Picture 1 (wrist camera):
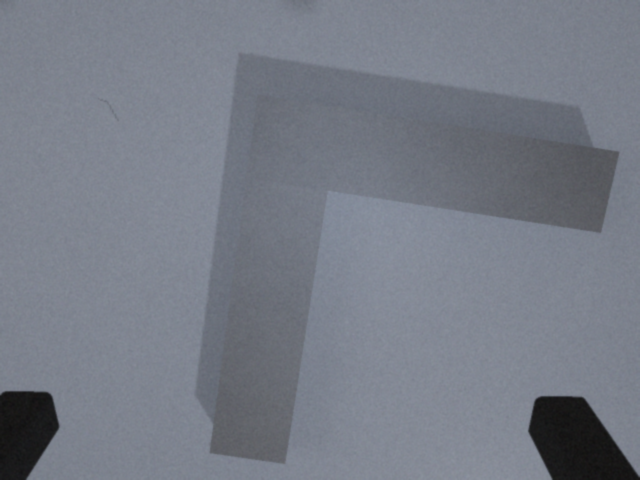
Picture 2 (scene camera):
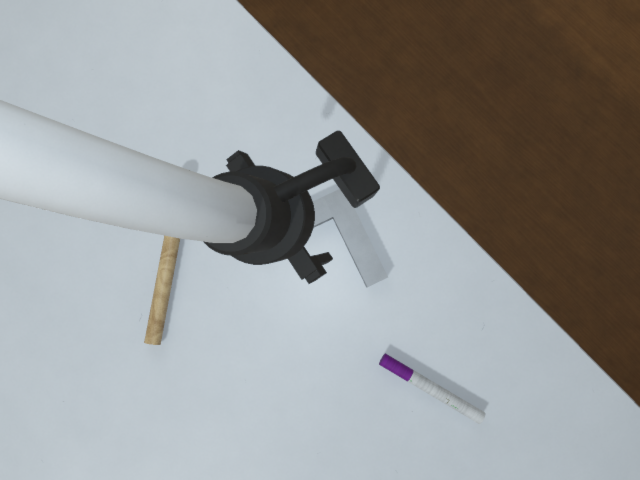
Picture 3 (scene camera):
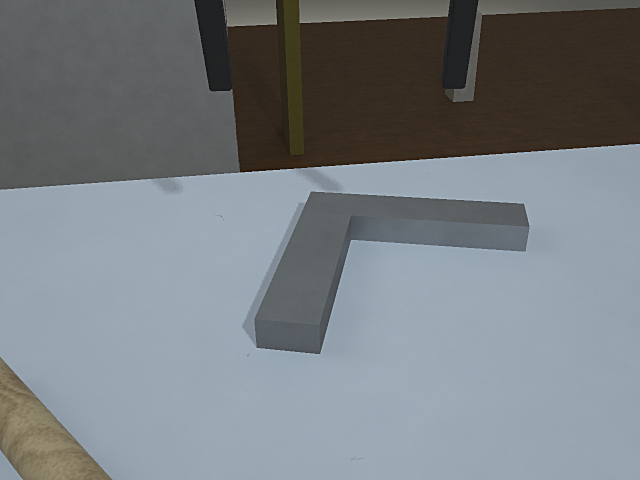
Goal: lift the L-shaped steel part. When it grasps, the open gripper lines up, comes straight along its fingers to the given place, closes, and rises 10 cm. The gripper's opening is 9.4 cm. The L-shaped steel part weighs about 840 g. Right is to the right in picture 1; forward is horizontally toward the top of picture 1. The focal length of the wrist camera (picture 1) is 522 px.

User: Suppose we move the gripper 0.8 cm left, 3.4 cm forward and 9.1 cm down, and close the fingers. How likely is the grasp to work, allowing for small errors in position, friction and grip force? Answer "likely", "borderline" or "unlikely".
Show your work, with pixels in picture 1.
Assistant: Open fingertips: (153, 206) and (412, 208)
Their height above the table: 1.2 cm
Way in: a finger hits the L-shaped steel part at (441, 208).
Answer: unlikely
